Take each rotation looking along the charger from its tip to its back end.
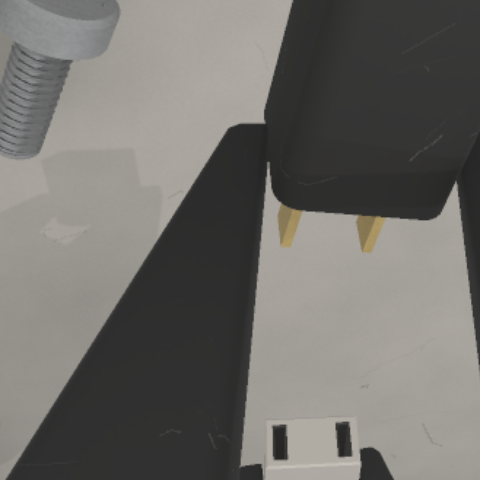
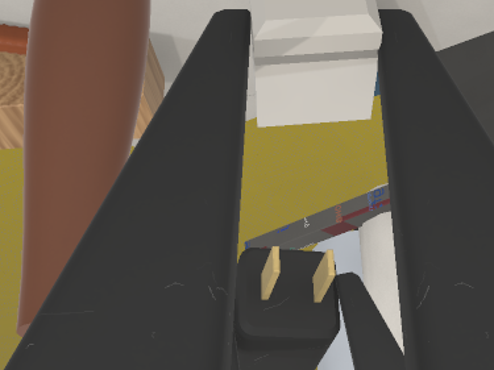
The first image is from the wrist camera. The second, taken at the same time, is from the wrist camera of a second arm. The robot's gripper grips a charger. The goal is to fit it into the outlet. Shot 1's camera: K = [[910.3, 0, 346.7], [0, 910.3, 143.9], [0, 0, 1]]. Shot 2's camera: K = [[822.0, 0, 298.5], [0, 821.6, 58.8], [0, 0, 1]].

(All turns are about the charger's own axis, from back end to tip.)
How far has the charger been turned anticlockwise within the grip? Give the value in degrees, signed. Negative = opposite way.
-8.1
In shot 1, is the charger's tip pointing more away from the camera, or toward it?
away
